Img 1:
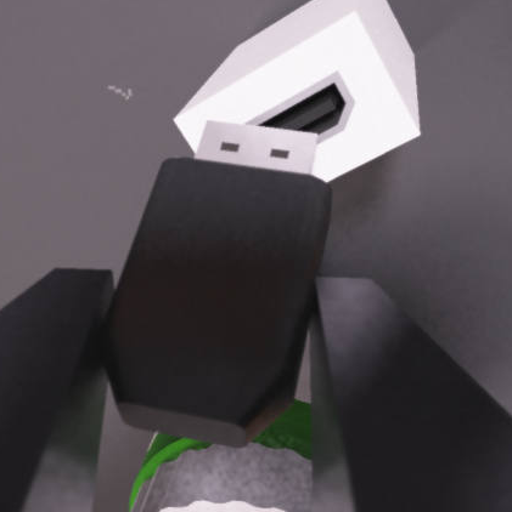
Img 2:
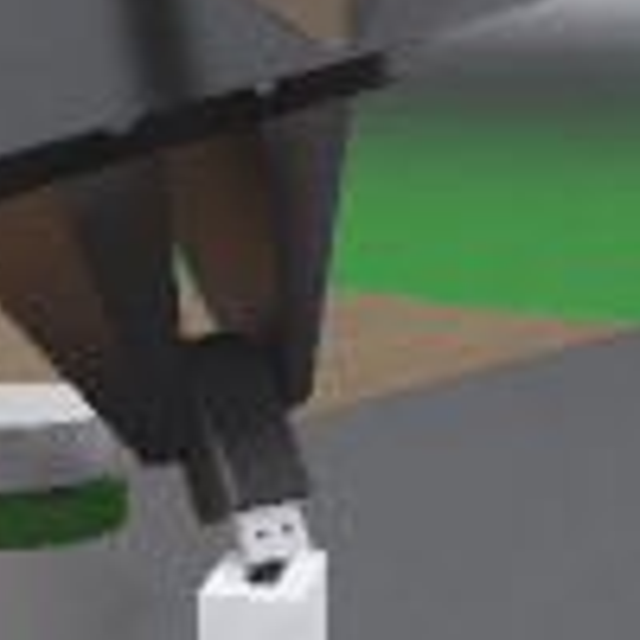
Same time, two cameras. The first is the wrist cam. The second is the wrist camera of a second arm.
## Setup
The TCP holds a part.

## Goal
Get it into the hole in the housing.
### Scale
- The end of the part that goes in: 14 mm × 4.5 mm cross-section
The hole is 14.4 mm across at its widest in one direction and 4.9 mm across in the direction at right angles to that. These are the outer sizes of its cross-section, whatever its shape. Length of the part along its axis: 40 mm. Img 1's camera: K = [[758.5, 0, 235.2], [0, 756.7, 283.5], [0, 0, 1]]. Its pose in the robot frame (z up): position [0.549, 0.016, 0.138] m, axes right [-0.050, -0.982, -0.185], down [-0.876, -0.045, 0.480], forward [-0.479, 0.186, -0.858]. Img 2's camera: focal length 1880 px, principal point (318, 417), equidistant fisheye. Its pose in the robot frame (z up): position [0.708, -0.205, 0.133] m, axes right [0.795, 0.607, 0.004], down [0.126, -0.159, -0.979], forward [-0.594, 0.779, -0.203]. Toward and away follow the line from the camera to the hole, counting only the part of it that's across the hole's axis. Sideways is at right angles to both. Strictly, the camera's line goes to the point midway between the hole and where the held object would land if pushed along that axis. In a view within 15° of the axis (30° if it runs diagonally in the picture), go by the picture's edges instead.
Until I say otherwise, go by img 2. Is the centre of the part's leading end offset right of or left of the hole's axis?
right

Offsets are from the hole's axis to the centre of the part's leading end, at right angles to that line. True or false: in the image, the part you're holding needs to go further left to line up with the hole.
True

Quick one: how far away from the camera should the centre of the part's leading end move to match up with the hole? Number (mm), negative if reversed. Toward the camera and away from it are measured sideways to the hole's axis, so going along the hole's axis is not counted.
-4

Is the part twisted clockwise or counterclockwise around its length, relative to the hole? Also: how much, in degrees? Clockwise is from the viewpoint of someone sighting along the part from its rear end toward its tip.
clockwise, 35.3°

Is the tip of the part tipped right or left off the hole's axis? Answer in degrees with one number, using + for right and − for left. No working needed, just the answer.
18.0

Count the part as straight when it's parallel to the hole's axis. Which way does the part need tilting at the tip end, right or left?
Left

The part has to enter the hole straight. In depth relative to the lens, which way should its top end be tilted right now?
Toward the lens

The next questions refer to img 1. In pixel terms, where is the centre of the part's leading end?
(262, 137)

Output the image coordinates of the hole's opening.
(293, 126)

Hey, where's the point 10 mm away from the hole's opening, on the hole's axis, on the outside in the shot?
(283, 152)

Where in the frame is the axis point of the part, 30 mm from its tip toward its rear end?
(204, 342)

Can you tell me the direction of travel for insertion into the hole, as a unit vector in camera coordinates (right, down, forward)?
[0.18, -0.48, 0.86]

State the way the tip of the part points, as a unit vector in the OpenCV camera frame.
[0.22, -0.83, 0.52]

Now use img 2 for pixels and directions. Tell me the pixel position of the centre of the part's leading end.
(274, 560)

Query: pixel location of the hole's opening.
(264, 573)

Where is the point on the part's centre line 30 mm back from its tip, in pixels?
(219, 392)

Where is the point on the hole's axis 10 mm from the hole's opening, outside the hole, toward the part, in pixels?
(264, 515)

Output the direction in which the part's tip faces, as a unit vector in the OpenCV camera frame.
[0.32, 0.94, -0.16]

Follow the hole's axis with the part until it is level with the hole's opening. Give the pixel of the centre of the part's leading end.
(274, 567)

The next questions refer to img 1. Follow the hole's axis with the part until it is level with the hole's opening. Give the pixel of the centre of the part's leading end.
(263, 134)

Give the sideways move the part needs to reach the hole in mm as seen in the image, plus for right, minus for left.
+3 mm

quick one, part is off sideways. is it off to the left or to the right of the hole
to the left
